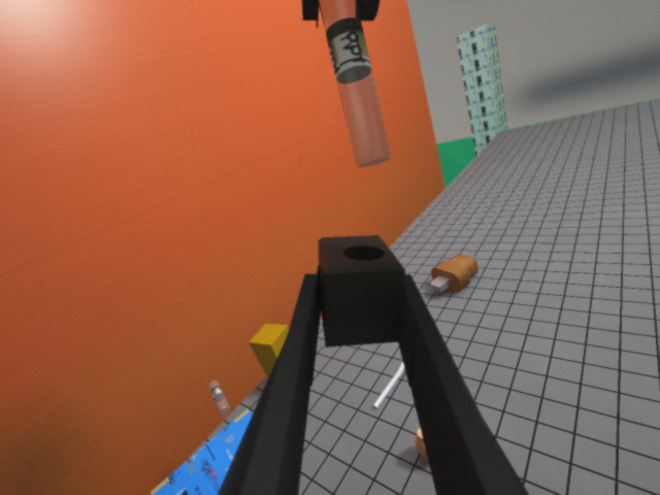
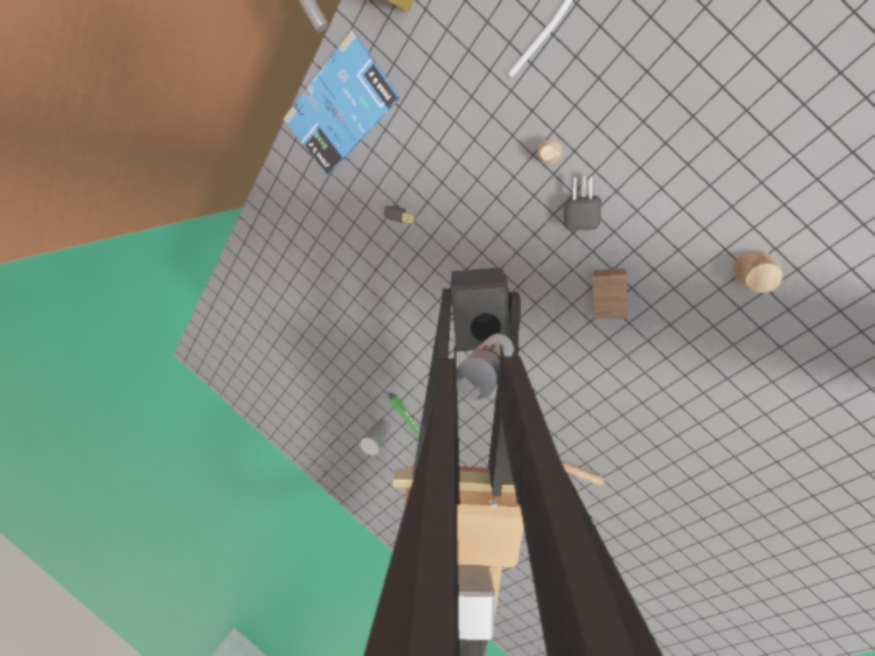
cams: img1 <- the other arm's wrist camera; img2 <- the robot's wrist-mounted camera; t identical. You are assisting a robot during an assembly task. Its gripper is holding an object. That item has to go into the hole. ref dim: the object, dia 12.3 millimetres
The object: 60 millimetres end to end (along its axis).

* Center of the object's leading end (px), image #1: (373, 162)
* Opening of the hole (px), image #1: (363, 252)
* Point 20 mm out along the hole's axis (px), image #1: (364, 198)
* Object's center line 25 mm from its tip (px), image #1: (357, 90)
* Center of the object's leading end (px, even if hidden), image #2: (498, 348)
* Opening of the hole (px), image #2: (485, 327)
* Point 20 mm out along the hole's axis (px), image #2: (488, 344)
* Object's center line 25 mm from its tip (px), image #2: (491, 358)
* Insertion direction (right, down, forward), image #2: [0.02, -0.37, 0.93]
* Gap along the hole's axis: 31.6 mm
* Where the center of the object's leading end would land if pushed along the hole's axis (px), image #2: (492, 321)
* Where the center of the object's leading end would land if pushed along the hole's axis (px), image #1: (371, 249)

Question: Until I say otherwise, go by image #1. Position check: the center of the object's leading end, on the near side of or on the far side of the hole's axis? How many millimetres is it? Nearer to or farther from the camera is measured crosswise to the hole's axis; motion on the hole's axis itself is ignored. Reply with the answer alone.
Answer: Far side, 3.7 mm

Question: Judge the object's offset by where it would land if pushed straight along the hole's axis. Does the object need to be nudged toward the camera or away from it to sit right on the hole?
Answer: Toward it

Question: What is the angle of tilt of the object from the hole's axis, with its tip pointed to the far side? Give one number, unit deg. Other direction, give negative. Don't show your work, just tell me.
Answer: -14

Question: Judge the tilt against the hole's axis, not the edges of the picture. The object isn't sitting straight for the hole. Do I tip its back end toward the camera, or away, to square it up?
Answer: Toward

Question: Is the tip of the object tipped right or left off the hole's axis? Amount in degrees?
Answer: Right, 14°

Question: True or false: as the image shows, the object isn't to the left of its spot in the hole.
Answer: True

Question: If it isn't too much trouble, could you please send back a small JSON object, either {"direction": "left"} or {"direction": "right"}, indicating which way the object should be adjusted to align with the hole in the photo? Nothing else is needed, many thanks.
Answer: {"direction": "left"}
